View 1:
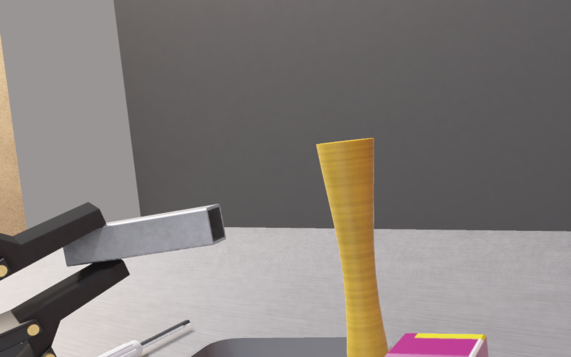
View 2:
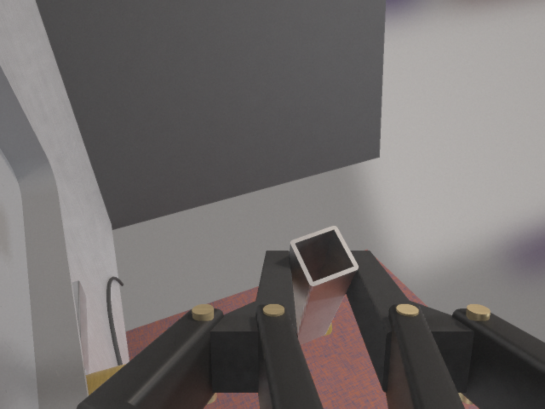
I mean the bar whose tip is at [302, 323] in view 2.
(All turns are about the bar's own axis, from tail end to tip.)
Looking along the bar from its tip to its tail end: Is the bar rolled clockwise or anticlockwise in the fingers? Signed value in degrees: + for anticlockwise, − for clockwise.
-22

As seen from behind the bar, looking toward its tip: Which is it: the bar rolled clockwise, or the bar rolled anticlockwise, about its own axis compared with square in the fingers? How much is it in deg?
anticlockwise, 22°

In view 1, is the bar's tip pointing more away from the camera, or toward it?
toward

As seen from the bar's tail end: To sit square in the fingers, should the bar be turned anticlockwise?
no
